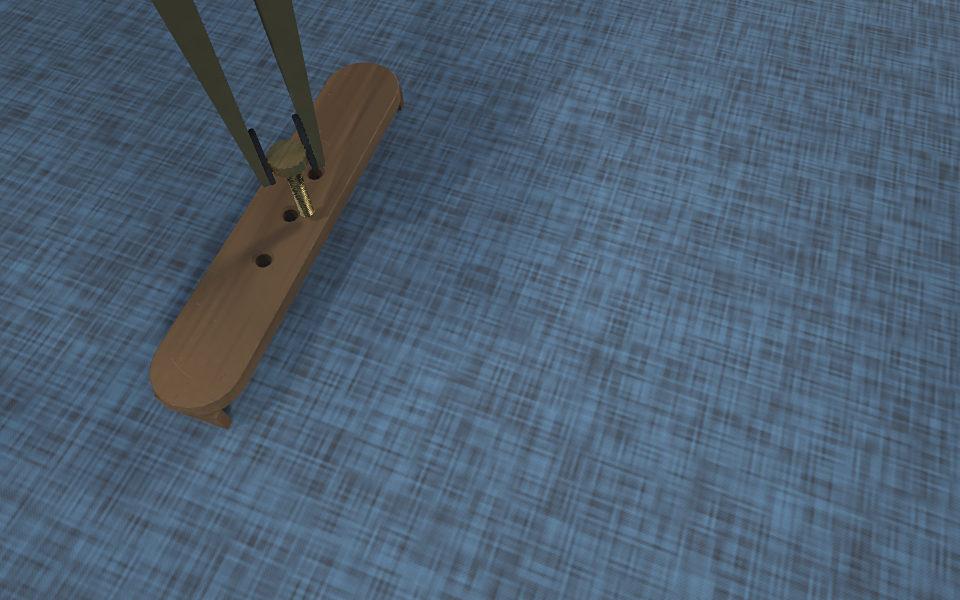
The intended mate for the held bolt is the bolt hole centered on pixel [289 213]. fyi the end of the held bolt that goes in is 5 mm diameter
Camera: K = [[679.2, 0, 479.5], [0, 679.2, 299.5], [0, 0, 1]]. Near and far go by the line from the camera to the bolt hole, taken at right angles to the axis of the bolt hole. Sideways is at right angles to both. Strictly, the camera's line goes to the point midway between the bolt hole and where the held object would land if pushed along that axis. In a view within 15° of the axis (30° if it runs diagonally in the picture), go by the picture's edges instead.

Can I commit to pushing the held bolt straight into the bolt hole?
Not yet. Move the held bolt 5.7 mm left and 4.3 mm away from the camera. Then slide it straight in.
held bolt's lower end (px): [307, 212]
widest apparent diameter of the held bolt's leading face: 15 px
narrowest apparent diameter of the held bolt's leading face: 11 px
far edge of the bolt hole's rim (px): [287, 208]
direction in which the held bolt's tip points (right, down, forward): [0.00, 0.50, 0.87]
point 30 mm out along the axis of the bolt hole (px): [265, 154]
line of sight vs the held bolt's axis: 40°
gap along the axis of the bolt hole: 3.0 mm
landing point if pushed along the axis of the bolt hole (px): [309, 217]
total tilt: 0°
